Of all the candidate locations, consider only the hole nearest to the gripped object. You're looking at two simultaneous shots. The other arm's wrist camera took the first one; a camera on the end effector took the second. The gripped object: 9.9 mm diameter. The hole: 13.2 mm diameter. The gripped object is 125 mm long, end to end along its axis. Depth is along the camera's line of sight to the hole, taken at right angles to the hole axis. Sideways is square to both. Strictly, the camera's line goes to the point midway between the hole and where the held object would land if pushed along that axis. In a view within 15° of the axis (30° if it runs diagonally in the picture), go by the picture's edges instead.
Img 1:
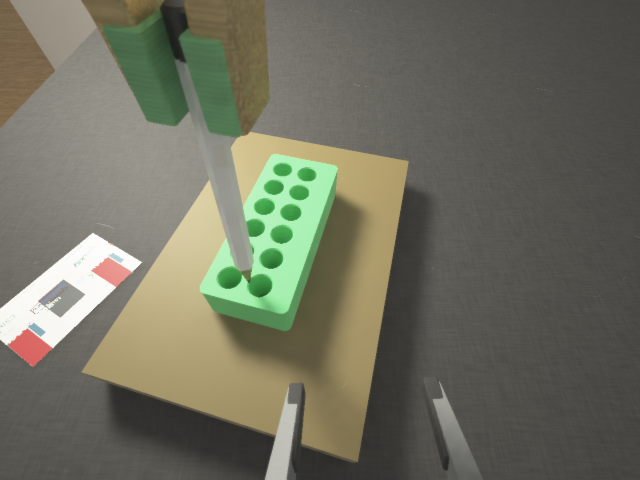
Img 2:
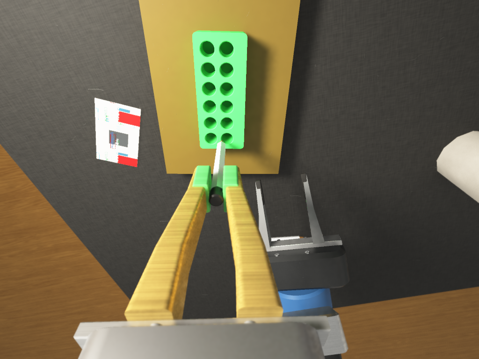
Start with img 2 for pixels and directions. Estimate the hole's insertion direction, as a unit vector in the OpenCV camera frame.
[-0.03, -0.55, 0.84]
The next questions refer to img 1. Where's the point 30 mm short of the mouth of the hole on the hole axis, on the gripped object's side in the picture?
(251, 255)
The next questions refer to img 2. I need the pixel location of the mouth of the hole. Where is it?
(227, 138)
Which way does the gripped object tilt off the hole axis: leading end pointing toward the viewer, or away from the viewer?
Away
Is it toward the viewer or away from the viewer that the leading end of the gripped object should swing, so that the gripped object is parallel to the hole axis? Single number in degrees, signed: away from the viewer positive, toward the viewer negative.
-5
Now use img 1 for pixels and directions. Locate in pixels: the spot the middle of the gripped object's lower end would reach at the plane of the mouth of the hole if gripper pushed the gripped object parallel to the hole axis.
(249, 284)
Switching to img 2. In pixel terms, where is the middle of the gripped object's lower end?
(222, 140)
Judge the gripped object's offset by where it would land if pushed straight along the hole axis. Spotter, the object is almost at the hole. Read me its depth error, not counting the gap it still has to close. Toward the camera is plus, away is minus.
-1.2 mm
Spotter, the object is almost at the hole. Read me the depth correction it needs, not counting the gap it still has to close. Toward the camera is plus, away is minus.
+1.2 mm
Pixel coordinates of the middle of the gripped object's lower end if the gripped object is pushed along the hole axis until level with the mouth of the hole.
(222, 139)
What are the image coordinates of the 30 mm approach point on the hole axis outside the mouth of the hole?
(226, 150)
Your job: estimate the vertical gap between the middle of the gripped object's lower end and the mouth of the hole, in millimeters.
2.2
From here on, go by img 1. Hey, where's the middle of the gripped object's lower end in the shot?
(249, 282)
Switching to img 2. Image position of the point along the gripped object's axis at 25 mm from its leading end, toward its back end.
(221, 148)
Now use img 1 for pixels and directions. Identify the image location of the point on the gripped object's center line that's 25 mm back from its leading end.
(242, 253)
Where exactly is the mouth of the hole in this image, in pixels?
(260, 285)
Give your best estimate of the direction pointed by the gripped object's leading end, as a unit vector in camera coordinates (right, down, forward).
[-0.03, 0.65, 0.76]
